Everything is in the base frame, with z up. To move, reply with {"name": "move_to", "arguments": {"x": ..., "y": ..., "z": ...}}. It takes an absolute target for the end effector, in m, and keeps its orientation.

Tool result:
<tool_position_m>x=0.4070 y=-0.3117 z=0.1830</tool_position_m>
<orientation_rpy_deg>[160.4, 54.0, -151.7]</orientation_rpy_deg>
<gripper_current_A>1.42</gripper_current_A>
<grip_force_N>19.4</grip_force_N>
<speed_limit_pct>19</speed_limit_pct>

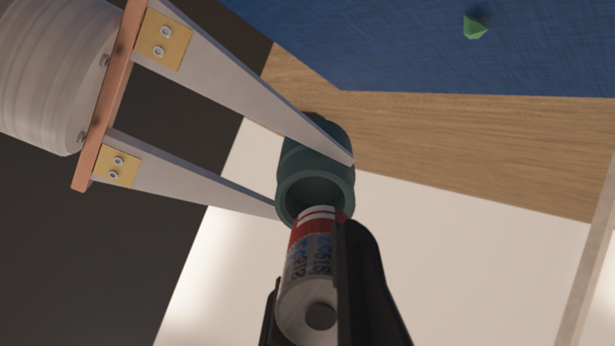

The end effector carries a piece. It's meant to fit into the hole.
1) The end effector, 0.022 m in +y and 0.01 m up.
{"name": "move_to", "arguments": {"x": 0.4070, "y": -0.2897, "z": 0.1930}}
